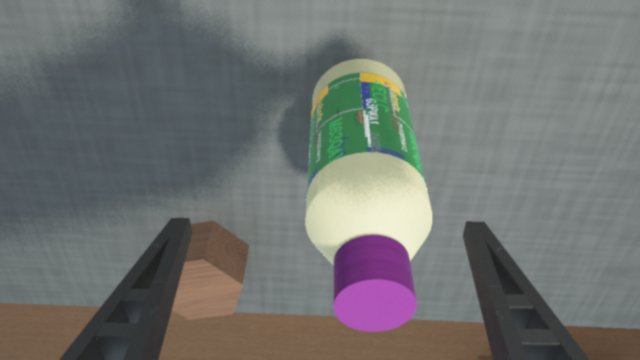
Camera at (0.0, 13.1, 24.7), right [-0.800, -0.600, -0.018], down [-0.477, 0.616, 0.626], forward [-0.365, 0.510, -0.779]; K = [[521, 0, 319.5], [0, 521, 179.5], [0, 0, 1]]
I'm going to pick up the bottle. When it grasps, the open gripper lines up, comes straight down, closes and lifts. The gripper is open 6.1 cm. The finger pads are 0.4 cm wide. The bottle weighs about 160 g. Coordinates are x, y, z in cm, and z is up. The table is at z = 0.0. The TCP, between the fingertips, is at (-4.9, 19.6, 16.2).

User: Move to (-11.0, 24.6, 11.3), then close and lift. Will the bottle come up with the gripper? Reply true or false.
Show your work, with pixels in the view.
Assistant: Open fingertips: (297, 280) and (455, 283)
Their height above the table: 11.3 cm
Way in: clear.
The fingers overlap it by 2.3 cm from their tips.
They meet a corner or a slope.
That's too steep for friction to hold.
Answer: false

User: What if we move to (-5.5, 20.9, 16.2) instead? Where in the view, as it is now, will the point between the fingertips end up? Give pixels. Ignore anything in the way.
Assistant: (315, 268)

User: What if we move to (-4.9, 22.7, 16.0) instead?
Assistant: (254, 289)

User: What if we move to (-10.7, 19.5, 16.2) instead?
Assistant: (504, 321)

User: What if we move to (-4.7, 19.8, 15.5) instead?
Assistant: (316, 209)

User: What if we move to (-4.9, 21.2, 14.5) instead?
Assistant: (291, 216)

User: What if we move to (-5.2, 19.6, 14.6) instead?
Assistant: (337, 186)

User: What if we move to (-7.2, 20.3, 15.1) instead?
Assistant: (382, 250)

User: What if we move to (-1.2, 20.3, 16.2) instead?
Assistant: (161, 165)
